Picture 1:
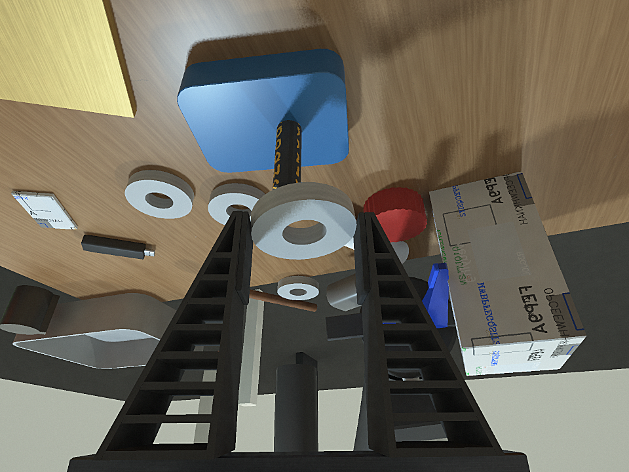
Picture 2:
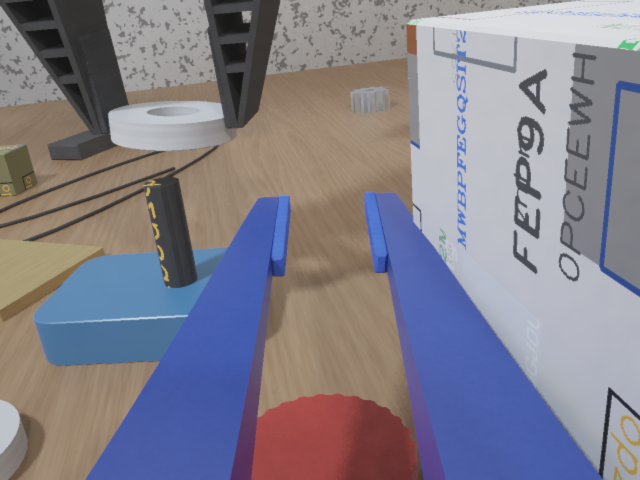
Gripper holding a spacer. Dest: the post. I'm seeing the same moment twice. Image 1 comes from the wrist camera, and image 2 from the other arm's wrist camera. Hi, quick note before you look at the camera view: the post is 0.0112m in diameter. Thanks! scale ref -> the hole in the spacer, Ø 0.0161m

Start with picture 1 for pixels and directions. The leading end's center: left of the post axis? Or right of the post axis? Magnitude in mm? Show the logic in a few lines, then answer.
Leading end at (302, 215), post at (286, 191)
Gap along the axis ≈ 13.8 mm
Pushed straight on, it lands at (303, 186)
Its miss has a component of 16.4 px right
Scale that way ≈ 2.54 px/mm
Offset = 16.4 / 2.54 = 6.5 mm
=> right, 6.5 mm

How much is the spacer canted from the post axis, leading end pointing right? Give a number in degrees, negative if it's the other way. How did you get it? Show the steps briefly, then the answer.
Leading end at (302, 215)
10 mm back along its center line: (305, 238)
If it were straight, that would be at (302, 238)
The difference has a component of 2.8 px right
At about 2.8 px/mm, that's 2.8 / 2.8 = 1.0 mm
Its rear end leans asin(1.0 / 10) = 6° that way, so its leading end points left
=> -6

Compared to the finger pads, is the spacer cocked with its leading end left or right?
left

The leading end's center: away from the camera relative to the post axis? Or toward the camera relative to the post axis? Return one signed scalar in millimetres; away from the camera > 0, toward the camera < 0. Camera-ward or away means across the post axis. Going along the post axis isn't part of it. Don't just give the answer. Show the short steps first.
Picture 1: leading end at (302, 215), post at (286, 191)
Picture 2: leading end at (175, 136), post at (161, 182)
Let g be the gap along the axis, d the offset away from picture 1's camera, and s the offset to the right in picture 1
s ≈ 6.4 mm
In picture 1 it looks 8.8 mm out along the axis: 0.78 g + 0.62 d - 0.02 s = 8.8
In picture 2 it looks 13.1 mm out along the axis: 0.97 g - 0.22 d - 0.13 s = 13.1
Solving: g = 13.7 mm, d = -2.9 mm
=> -2.9

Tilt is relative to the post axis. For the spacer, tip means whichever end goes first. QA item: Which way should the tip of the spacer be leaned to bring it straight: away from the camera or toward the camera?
The tip should be leaned 2° toward the camera.
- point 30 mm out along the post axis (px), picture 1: (283, 257)
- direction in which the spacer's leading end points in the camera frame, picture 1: [-0.11, -0.83, 0.54]
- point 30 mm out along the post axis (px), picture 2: (141, 85)
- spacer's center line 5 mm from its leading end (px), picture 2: (174, 120)
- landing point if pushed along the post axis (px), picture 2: (183, 179)

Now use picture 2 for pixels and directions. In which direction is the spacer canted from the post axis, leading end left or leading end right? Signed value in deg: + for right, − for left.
-6

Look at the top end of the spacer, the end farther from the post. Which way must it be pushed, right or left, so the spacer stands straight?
Left
